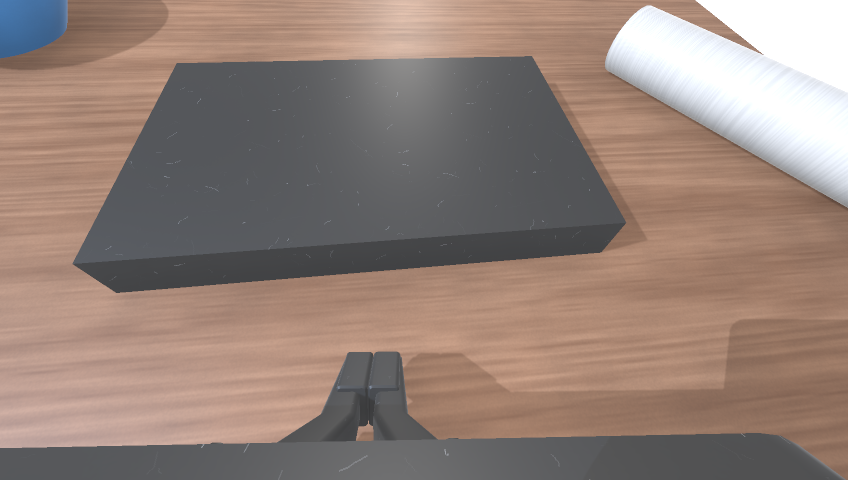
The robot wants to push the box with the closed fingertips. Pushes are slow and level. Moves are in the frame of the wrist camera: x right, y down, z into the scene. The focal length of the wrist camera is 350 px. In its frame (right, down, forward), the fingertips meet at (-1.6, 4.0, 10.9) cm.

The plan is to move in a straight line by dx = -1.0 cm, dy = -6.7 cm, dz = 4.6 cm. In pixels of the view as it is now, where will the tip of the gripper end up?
(367, 179)

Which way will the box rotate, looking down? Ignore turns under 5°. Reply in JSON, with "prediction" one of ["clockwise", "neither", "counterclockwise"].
{"prediction": "neither"}
